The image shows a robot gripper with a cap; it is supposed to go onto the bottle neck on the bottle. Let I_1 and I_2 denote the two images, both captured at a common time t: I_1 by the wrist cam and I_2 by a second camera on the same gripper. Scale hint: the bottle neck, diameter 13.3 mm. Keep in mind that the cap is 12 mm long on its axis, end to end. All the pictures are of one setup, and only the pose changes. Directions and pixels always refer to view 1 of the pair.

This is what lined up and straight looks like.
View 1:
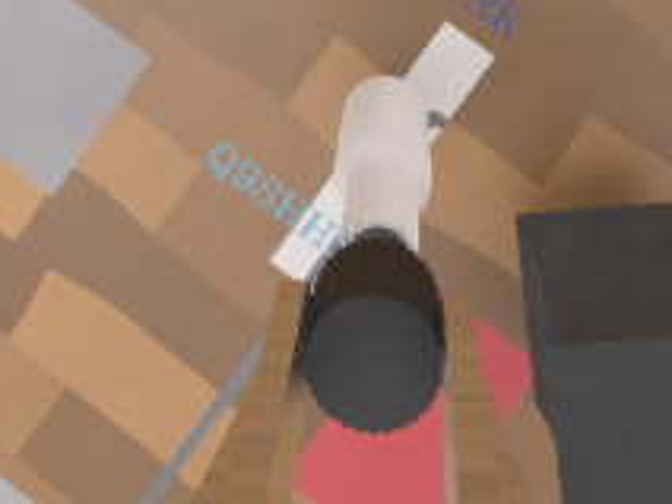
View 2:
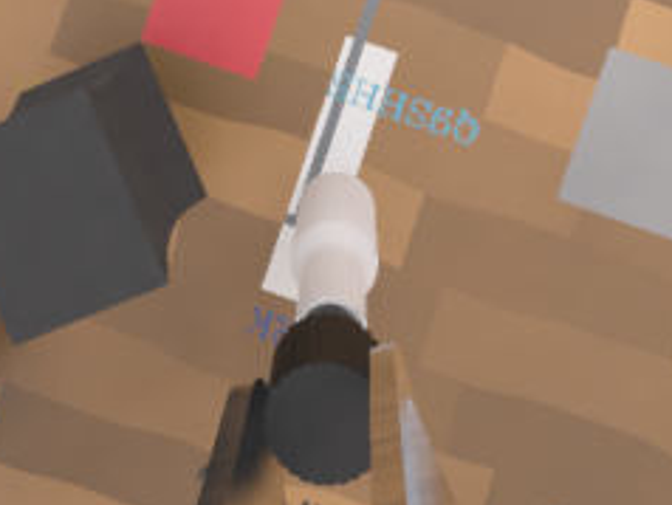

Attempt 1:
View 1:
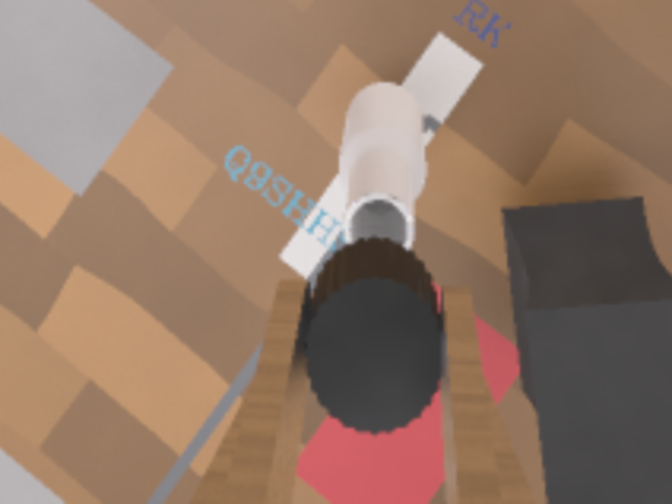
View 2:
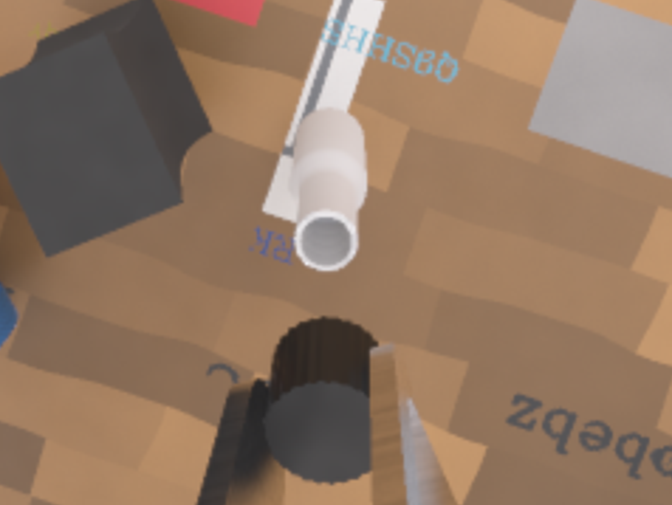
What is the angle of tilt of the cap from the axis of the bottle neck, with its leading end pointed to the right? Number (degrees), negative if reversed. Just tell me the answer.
-2
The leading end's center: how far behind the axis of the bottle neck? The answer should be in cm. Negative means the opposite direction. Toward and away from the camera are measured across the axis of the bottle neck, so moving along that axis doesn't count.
-0.44

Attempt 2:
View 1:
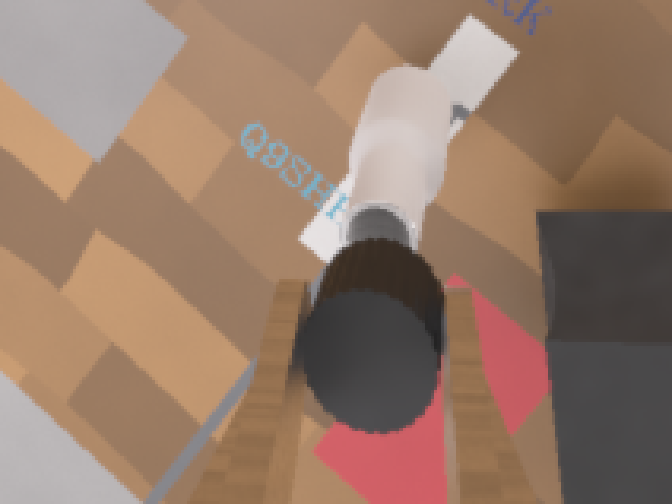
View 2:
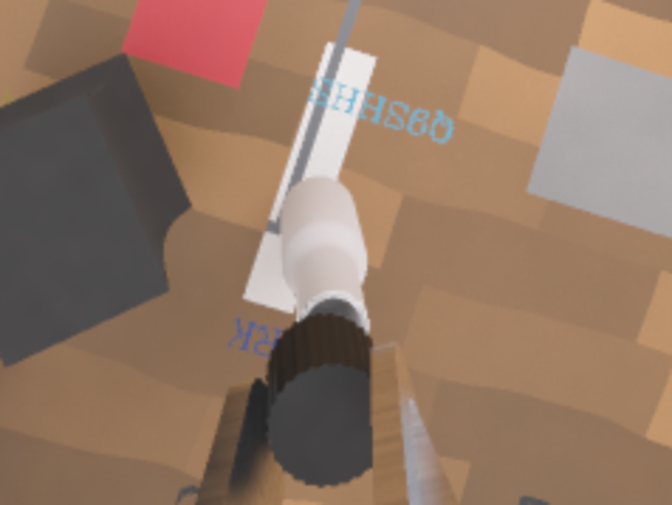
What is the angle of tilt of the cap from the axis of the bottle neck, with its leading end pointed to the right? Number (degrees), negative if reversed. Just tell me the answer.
1
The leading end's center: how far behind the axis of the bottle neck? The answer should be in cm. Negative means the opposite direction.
0.08

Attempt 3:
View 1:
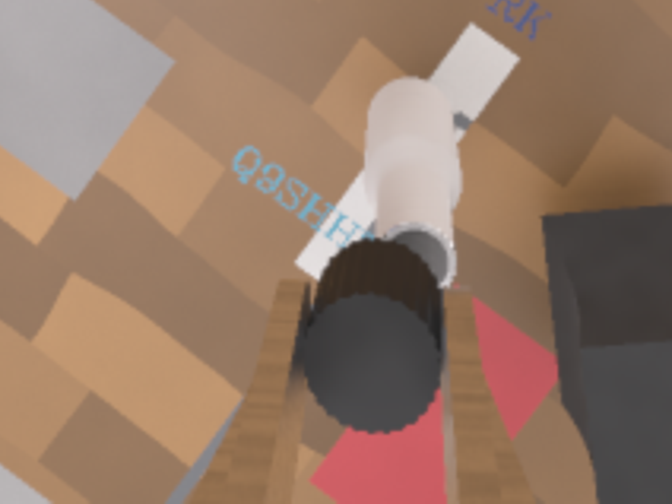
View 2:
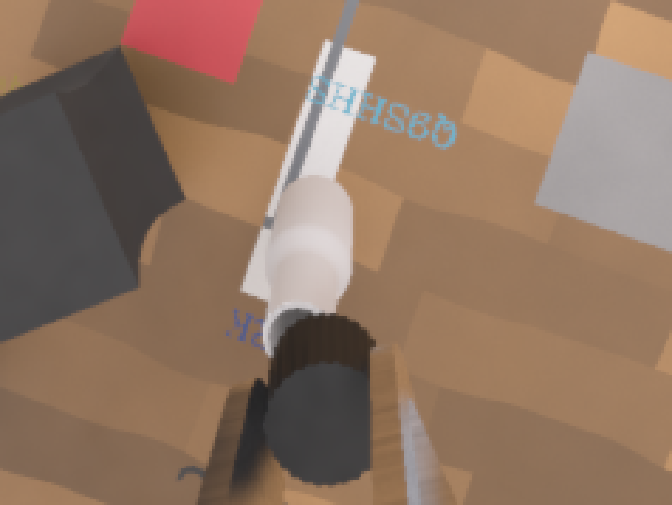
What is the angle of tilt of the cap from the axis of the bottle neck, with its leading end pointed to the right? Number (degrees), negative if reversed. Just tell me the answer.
4
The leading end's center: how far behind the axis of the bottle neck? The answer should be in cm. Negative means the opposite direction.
-0.05

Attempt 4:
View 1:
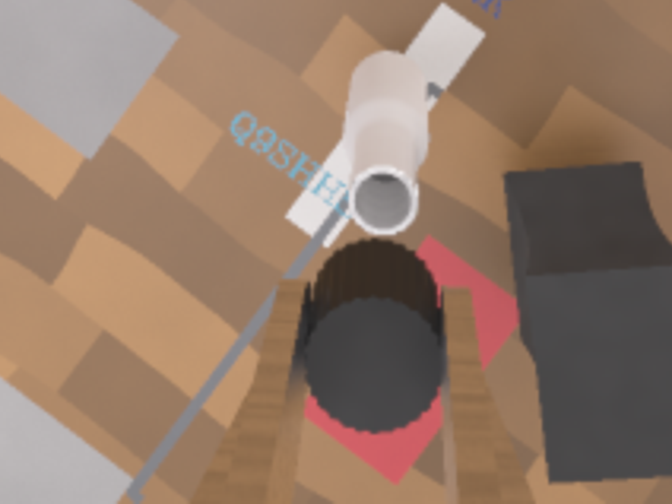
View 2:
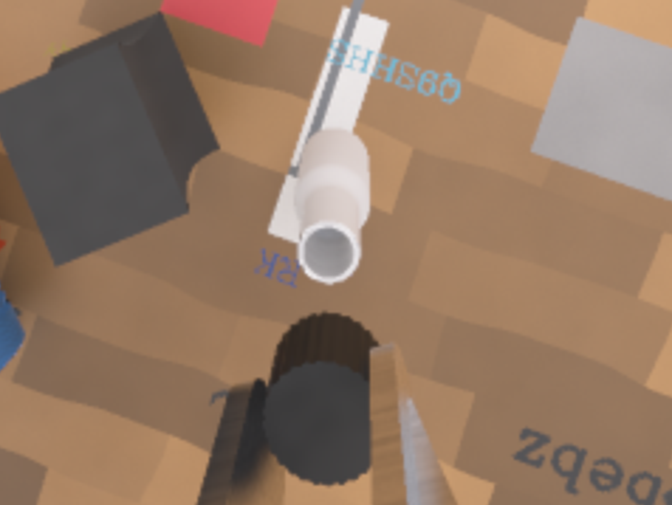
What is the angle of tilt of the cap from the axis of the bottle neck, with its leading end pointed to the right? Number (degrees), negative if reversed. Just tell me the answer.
-1
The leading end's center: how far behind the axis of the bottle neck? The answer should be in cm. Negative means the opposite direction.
-0.33

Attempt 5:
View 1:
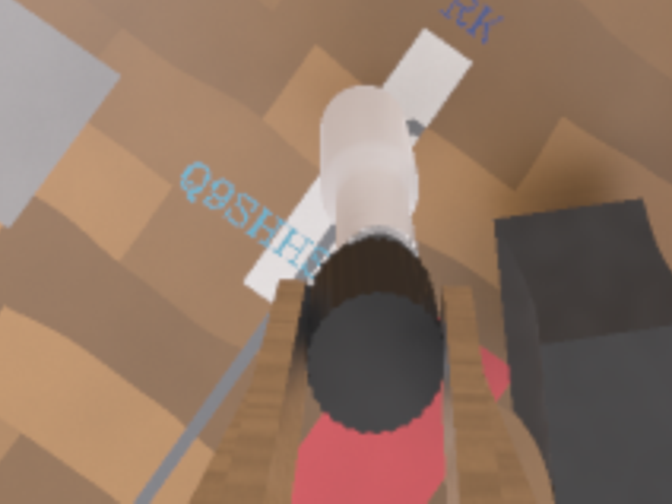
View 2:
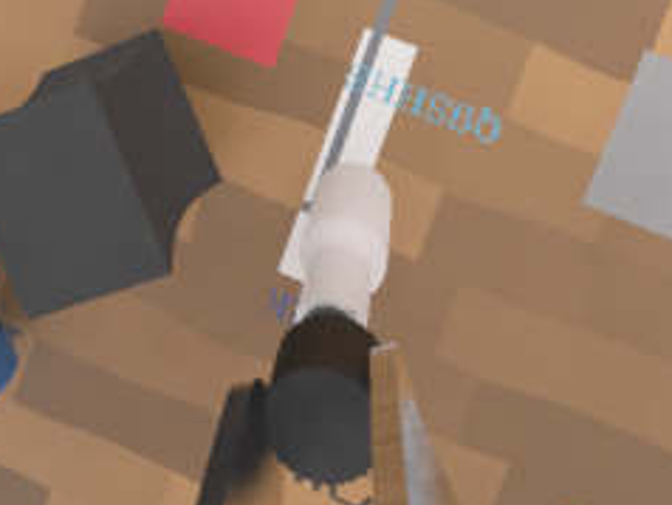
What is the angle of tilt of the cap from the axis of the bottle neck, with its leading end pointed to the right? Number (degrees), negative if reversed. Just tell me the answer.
0
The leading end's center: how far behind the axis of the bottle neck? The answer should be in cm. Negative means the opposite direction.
-0.03
